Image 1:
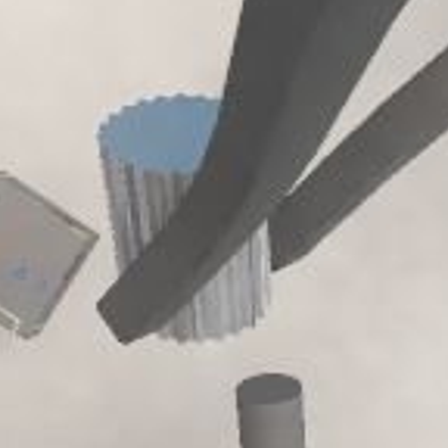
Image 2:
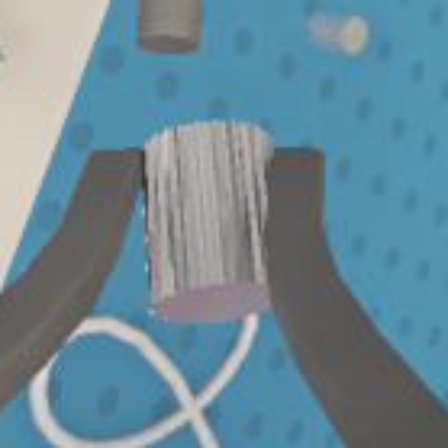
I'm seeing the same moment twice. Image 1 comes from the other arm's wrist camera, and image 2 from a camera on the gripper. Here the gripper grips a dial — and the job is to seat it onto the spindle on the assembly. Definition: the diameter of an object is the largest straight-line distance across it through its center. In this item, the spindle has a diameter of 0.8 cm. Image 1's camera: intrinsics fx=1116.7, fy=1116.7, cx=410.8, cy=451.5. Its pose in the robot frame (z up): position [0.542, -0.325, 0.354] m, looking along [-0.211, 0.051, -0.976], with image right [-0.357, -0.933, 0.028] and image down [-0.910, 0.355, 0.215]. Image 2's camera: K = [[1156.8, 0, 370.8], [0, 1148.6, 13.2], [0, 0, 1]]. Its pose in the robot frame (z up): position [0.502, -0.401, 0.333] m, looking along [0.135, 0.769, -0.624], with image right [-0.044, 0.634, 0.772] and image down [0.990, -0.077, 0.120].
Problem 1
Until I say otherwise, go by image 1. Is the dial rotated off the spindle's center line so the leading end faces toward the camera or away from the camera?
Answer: away
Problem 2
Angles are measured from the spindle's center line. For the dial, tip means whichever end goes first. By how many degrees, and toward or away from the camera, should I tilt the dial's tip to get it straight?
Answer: 13 degrees, toward the camera.
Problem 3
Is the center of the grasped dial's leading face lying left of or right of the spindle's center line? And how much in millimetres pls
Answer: left, 7.2 mm
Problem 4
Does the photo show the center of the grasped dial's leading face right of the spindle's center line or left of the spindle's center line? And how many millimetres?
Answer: left, 7.2 mm
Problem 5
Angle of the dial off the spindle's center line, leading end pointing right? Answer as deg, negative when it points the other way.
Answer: -1
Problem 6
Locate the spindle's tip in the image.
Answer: (268, 388)
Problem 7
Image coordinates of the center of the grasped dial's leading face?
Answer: (197, 298)
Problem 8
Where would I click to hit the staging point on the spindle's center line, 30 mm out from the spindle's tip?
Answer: (250, 138)
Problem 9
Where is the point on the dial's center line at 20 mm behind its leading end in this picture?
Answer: (182, 136)
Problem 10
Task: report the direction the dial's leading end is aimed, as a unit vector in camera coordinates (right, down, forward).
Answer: [-0.06, 0.72, 0.69]
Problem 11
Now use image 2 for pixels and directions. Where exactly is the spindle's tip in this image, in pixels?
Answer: (167, 45)
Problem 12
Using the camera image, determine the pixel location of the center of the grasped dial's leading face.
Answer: (206, 147)
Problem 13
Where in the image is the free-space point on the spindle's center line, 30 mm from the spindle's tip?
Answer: (153, 283)
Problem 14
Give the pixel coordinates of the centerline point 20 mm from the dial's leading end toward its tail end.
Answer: (220, 299)
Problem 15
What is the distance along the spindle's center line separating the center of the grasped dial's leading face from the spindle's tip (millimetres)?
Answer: 12.2 mm
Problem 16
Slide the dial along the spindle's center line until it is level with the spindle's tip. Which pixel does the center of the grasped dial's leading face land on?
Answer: (210, 57)
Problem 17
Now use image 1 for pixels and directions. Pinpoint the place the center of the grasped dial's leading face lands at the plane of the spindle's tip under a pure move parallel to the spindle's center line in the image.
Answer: (208, 392)
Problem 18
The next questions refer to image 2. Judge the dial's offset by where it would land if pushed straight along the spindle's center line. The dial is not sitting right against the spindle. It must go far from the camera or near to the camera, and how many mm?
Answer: Near to the camera, by 4.5 mm.
